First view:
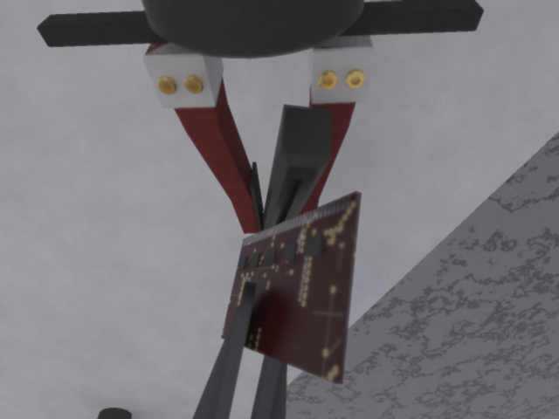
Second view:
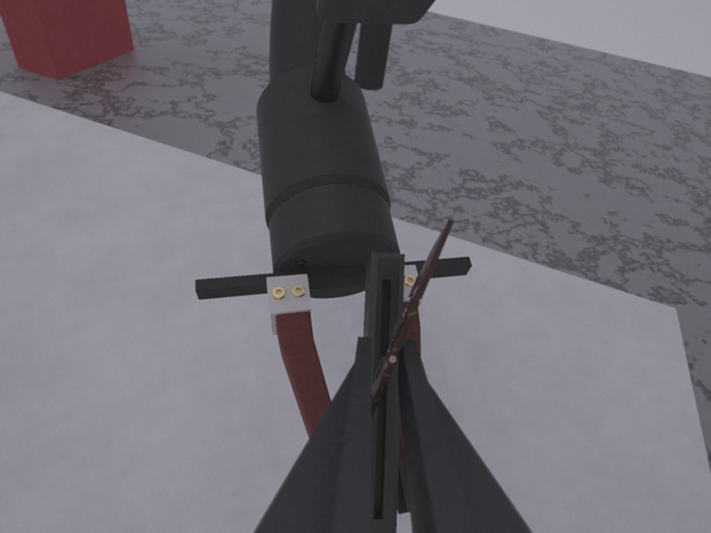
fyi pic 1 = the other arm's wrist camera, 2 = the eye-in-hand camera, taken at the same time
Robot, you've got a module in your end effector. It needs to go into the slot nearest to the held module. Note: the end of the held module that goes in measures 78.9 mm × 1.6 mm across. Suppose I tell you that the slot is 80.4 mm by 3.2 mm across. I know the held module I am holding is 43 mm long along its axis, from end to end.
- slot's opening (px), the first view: (281, 218)
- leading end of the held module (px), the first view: (284, 222)
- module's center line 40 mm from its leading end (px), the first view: (263, 342)
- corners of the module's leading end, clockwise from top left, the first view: (244, 238), (352, 192), (356, 194), (248, 238)
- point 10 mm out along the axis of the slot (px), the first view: (280, 243)
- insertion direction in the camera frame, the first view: [0.04, -0.96, 0.29]
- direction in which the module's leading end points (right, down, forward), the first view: [0.17, -0.93, 0.34]
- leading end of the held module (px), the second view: (386, 359)
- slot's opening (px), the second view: (382, 394)
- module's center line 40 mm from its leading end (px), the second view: (393, 358)
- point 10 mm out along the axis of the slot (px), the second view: (387, 397)
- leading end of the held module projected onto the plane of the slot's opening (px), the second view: (384, 359)
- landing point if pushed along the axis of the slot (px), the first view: (285, 209)
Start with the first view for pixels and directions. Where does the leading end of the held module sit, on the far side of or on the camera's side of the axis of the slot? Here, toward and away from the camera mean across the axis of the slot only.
camera's side
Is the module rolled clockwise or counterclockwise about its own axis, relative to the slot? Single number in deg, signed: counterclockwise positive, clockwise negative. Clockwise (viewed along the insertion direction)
-21
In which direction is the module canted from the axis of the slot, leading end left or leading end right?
right
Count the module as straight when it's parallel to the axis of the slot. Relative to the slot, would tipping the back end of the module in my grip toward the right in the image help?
Yes
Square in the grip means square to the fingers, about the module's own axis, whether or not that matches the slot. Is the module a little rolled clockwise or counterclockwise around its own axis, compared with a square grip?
clockwise
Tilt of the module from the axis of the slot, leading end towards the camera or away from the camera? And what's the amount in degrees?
away, 3 degrees
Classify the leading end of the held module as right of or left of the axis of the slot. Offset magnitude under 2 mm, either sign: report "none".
none
